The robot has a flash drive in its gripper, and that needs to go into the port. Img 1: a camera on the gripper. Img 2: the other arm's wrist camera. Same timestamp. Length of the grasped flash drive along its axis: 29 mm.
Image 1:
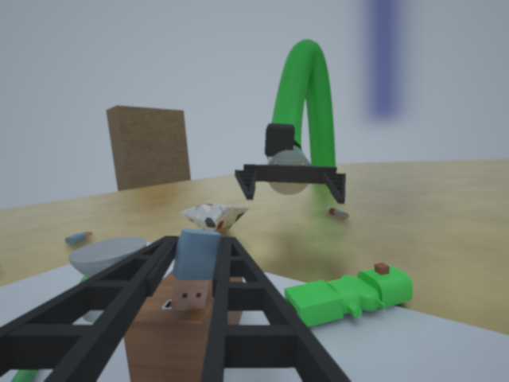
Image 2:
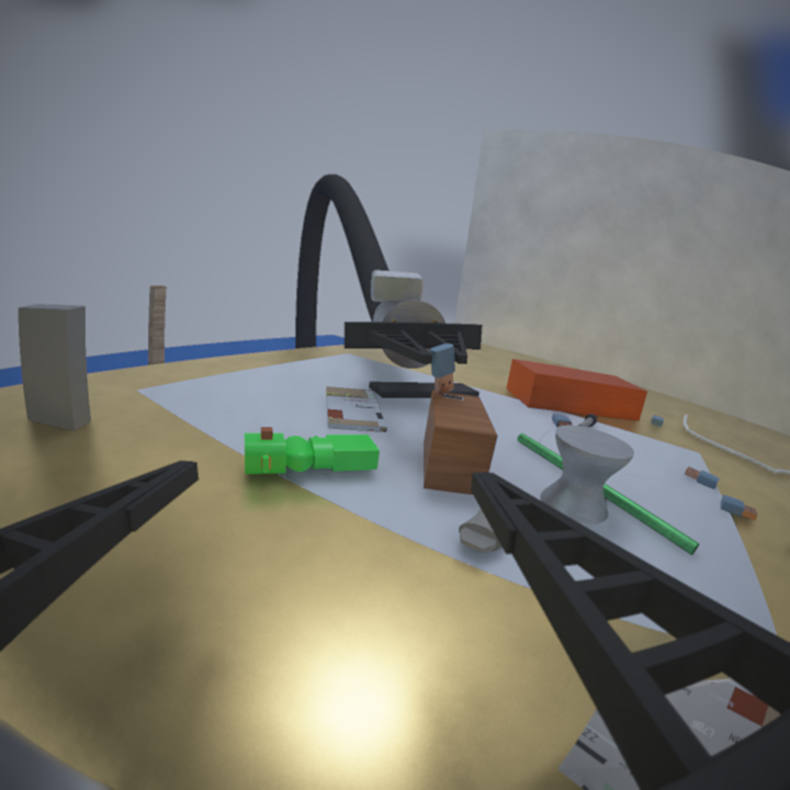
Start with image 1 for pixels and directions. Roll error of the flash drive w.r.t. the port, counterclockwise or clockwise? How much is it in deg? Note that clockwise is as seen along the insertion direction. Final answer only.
Counterclockwise, 39°

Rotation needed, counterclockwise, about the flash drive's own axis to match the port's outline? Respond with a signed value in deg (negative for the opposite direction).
-39

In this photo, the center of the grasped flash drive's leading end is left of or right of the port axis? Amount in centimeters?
Right, 0.2 cm

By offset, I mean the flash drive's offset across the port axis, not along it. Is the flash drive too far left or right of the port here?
right

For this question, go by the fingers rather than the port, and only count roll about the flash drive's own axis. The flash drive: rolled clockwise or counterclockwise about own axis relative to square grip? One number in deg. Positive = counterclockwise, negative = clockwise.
27

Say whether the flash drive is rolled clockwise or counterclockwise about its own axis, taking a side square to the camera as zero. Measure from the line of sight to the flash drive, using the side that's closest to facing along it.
Counterclockwise

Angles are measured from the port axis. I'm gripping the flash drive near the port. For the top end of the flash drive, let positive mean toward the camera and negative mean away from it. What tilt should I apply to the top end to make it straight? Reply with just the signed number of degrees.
3

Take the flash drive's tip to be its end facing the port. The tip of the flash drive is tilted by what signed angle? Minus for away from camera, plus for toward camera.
+3°

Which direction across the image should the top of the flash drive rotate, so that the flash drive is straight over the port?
Left

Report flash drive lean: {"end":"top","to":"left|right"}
{"end":"top","to":"right"}

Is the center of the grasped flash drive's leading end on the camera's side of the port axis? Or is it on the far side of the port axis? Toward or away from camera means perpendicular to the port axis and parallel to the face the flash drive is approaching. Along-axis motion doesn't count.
Camera's side

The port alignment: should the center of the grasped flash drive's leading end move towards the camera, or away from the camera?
Away
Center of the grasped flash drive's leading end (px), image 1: [187, 307]
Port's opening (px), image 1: [180, 304]
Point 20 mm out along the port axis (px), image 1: [175, 256]
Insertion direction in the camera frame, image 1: [0.07, 0.99, 0.14]
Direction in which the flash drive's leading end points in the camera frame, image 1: [-0.18, 0.98, 0.00]
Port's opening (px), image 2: [452, 396]
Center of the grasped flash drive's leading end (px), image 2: [444, 391]
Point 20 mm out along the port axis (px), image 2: [458, 365]
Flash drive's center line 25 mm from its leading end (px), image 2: [442, 353]
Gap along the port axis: 0.2 cm
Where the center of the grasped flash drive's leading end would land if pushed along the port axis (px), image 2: [444, 393]
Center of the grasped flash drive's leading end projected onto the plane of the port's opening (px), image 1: [187, 312]

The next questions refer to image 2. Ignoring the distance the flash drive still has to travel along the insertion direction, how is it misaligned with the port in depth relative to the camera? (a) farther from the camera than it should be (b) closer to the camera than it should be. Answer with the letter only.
a
